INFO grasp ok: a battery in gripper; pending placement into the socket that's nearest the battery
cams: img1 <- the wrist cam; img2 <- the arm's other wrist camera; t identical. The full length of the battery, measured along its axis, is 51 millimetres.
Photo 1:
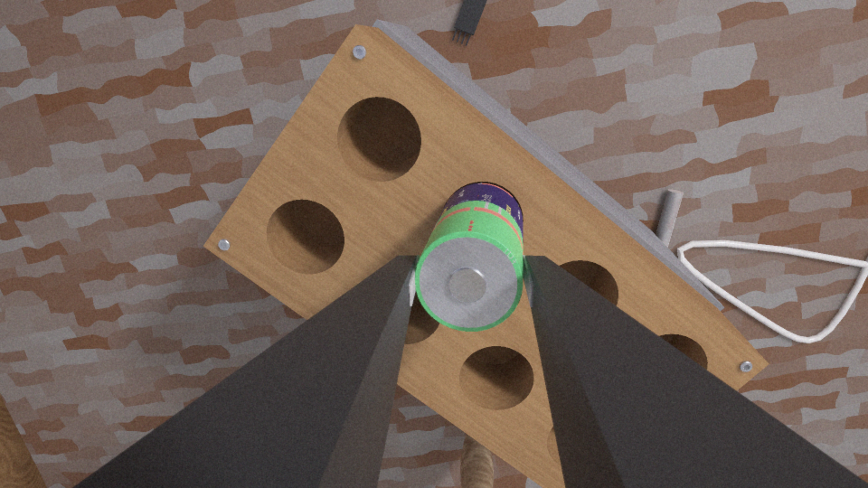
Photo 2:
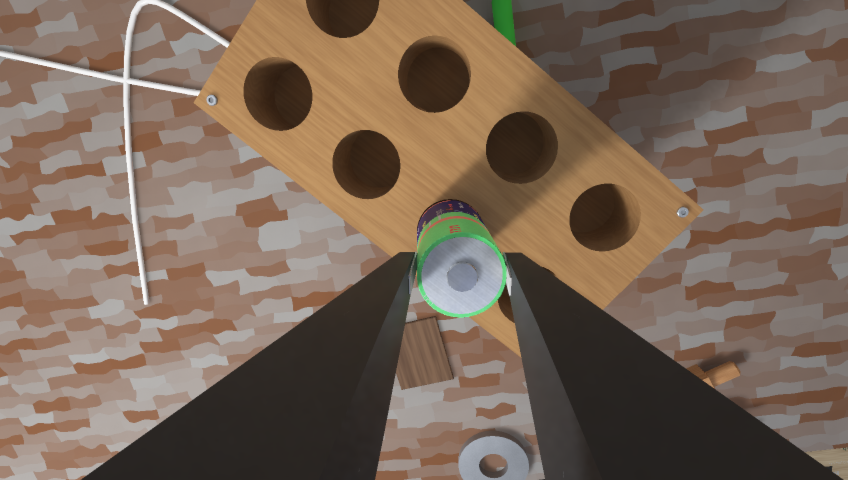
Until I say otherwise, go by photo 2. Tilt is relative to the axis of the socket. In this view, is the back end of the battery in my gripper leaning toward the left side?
No

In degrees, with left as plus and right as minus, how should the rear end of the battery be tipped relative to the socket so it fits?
+5°

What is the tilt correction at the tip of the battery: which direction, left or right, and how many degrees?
Right, 5°
